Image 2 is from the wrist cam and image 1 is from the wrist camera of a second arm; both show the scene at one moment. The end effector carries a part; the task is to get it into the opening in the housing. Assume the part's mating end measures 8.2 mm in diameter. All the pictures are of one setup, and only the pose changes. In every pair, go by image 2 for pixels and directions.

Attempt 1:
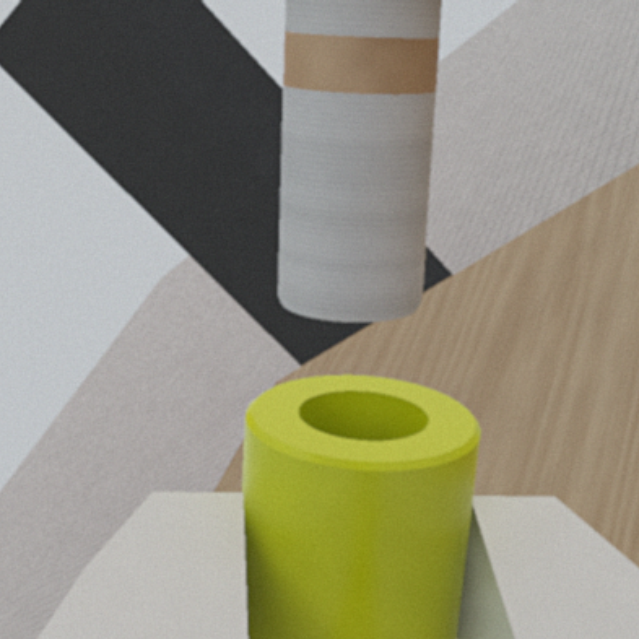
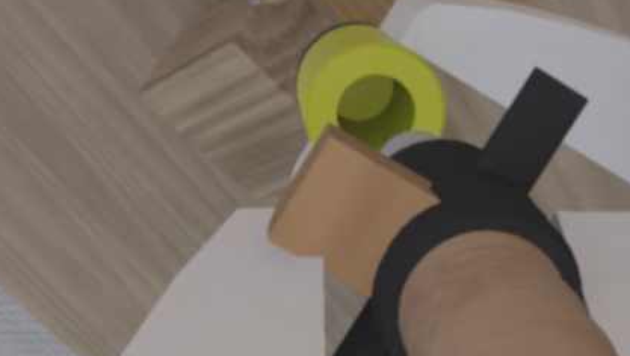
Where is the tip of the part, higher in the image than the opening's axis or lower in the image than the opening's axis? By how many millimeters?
4.2 mm lower
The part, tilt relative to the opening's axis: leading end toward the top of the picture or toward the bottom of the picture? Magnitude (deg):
0.2° down
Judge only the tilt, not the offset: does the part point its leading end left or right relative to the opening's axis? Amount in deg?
2.4° right
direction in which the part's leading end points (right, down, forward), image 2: [-0.10, -0.16, 0.98]

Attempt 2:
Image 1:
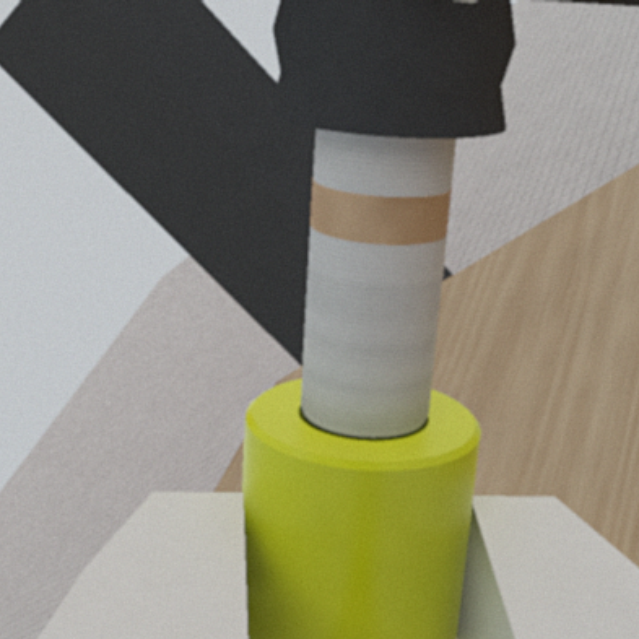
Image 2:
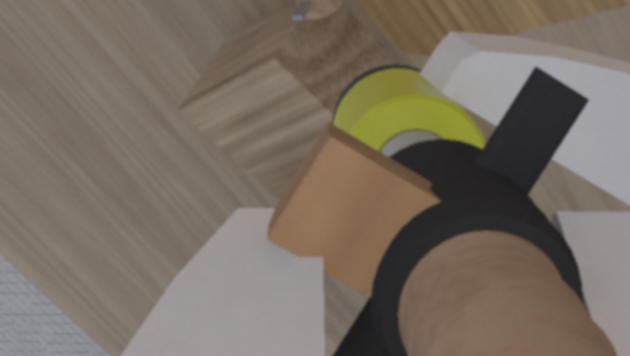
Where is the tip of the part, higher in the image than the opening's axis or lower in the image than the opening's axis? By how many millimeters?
0.0 mm
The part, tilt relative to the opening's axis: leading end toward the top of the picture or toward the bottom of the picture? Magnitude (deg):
0.0°
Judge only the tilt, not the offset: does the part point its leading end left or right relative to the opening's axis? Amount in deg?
0.0°
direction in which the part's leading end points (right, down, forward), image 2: [-0.10, -0.16, 0.98]
